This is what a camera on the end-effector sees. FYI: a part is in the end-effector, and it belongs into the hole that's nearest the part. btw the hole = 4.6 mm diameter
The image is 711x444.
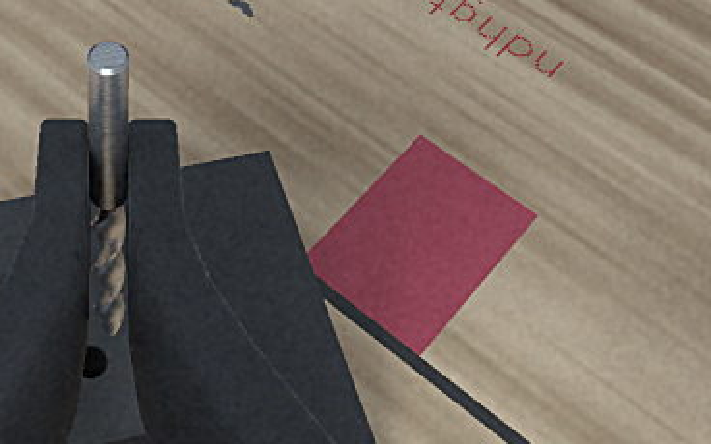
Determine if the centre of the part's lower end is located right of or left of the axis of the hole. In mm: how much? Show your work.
Bottom at [108, 322], hole at [90, 361]
Gap along the axis ≈ 11.8 mm
Pushed straight in, it lands at [108, 361]
Its miss has a component of 17.9 px right
Scale that way ≈ 7.36 px/mm
Offset = 17.9 / 7.36 = 2.4 mm
Answer: 2.4 mm right
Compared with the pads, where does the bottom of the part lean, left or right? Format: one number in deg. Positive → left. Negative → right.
0
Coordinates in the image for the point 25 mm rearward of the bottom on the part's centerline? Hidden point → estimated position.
[108, 222]
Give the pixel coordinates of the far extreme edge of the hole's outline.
[90, 345]
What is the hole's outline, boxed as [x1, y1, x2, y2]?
[73, 345, 107, 377]
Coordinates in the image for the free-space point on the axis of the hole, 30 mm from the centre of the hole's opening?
[87, 252]
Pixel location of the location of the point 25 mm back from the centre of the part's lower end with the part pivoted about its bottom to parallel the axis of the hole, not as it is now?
[107, 222]
